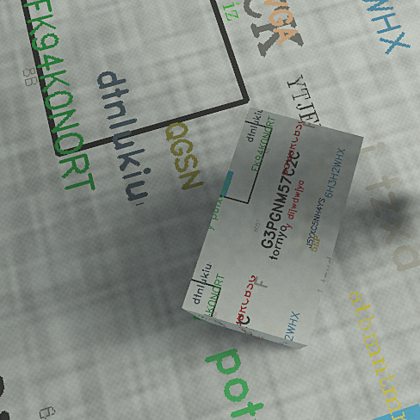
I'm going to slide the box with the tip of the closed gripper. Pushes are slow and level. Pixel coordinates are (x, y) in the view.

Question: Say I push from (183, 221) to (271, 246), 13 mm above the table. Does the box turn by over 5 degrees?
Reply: No.
